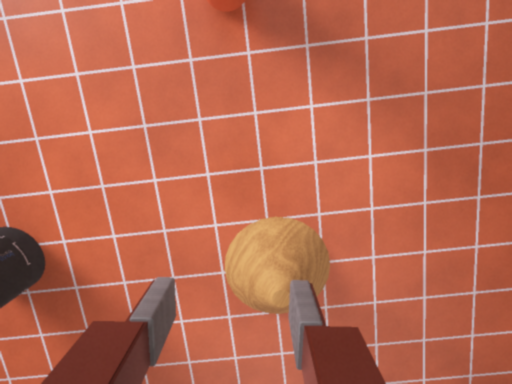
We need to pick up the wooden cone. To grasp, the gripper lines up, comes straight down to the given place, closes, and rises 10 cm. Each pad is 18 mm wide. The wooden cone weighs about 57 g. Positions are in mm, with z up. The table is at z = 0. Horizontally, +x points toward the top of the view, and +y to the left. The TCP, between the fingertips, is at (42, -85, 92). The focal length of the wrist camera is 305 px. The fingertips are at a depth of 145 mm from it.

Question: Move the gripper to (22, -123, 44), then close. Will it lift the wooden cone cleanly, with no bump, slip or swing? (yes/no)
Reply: no
